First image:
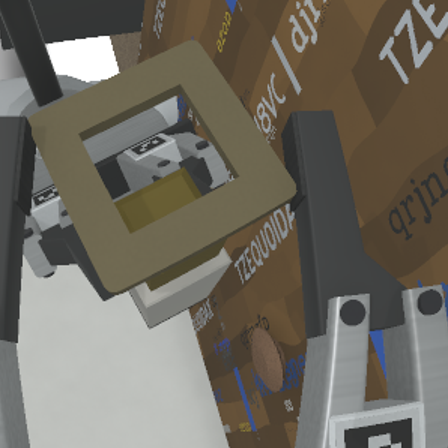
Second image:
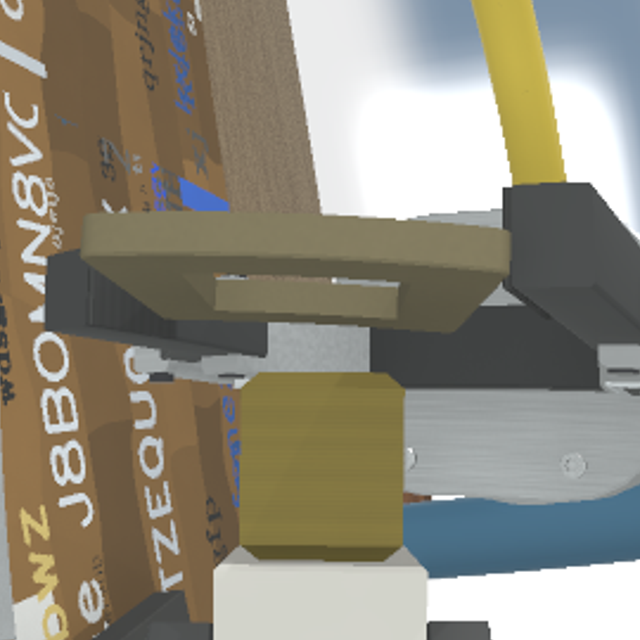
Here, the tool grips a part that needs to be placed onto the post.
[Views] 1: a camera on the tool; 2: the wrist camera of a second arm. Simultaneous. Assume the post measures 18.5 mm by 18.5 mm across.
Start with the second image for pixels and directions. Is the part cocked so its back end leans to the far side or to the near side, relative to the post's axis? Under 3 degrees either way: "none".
none
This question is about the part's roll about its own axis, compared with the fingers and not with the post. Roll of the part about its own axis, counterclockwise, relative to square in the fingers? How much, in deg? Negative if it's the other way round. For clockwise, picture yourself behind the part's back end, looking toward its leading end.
27
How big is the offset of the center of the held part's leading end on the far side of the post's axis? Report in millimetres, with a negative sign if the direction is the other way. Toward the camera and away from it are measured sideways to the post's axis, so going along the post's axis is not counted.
-9.1
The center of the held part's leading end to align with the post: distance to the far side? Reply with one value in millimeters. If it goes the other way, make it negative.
9.1
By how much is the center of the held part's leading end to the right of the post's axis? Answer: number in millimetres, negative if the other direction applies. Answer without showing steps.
-2.7
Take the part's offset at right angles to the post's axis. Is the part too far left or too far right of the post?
left
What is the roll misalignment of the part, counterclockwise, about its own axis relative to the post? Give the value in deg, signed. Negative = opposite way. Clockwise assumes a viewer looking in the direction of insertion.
-1
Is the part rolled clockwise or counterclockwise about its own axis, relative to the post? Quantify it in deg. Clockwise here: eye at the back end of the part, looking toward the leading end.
Clockwise, 1 degree
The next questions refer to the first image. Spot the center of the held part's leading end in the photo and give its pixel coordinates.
(157, 162)
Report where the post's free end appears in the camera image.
(168, 218)
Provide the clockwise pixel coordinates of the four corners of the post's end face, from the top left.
(121, 205), (181, 175), (215, 231), (154, 265)
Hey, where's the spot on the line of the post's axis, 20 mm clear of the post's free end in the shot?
(170, 187)
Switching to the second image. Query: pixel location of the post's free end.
(323, 378)
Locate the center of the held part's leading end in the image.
(300, 297)
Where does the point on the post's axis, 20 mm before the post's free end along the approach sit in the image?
(324, 222)
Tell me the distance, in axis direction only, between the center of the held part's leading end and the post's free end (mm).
8.4 mm
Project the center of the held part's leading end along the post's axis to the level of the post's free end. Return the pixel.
(300, 370)
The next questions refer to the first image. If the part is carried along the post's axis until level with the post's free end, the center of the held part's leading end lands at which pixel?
(157, 177)
